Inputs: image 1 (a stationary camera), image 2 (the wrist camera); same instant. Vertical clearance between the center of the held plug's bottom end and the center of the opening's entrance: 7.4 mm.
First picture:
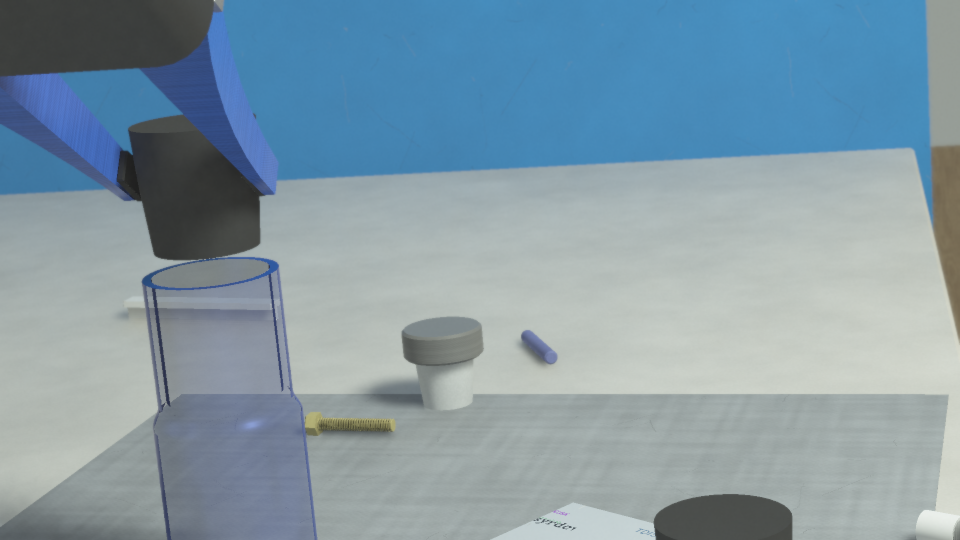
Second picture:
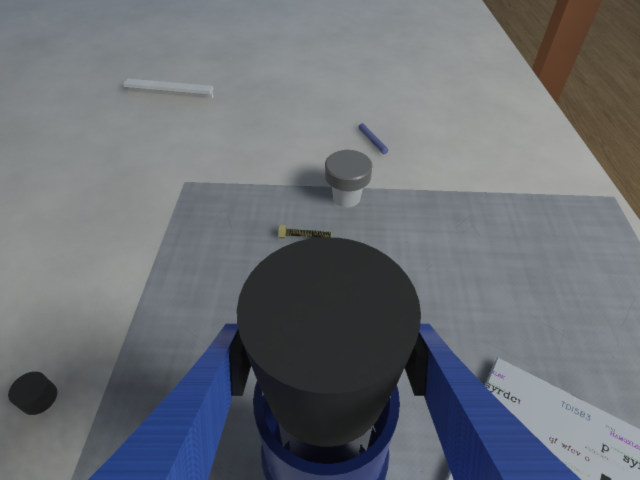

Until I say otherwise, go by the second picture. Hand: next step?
It's lined up and straight, so push it straight in.
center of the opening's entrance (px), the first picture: (210, 272)
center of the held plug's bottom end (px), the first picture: (207, 247)
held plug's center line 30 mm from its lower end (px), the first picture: (194, 144)
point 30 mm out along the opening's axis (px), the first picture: (198, 170)
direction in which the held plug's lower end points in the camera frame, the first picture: [0.08, 0.97, 0.23]
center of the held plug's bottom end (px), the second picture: (326, 384)
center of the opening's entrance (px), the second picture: (326, 395)
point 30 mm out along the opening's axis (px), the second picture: (327, 339)
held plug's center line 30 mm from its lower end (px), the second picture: (328, 322)
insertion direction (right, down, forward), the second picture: [0.00, 0.67, 0.75]
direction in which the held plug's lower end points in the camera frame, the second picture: [0.00, 0.67, 0.75]
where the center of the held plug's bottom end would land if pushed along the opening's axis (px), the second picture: (326, 396)
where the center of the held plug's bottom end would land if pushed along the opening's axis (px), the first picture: (210, 273)
